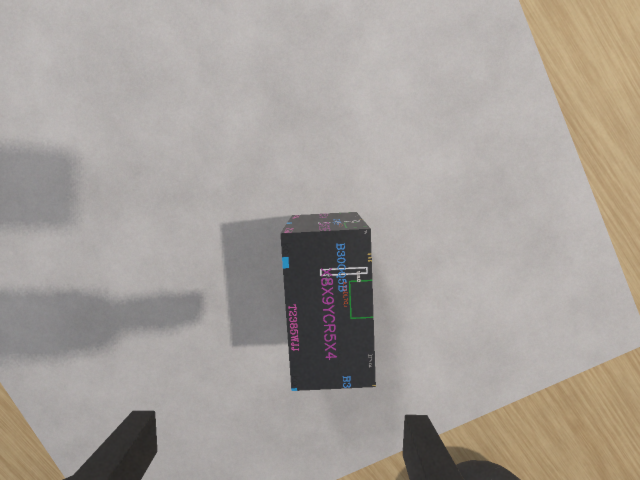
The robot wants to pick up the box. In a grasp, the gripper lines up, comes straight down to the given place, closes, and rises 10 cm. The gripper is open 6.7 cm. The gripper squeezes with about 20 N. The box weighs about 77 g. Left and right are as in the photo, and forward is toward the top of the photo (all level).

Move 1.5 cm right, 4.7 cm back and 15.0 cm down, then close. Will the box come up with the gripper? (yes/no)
yes
